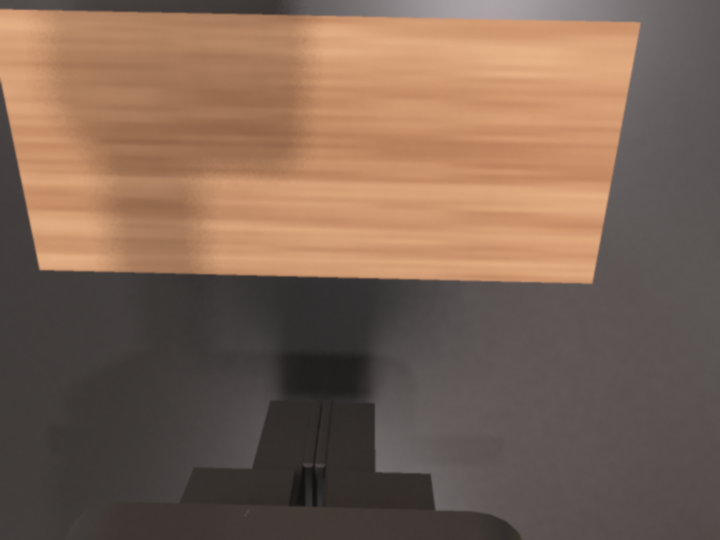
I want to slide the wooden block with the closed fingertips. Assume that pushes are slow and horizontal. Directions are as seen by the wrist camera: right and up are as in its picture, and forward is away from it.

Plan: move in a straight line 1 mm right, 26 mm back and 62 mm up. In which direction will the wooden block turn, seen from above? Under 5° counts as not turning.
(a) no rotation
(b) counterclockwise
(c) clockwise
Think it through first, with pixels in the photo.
The push goes from (323, 436) to (319, 176).
In the photo, it goes mostly up.
The center of mass is at (319, 142).
The push's line passes through the center of mass.
Pushing up, through the center of mass, slides it with almost no turn.
Answer: a

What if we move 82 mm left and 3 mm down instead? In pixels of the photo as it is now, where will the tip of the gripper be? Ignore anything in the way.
(0, 447)
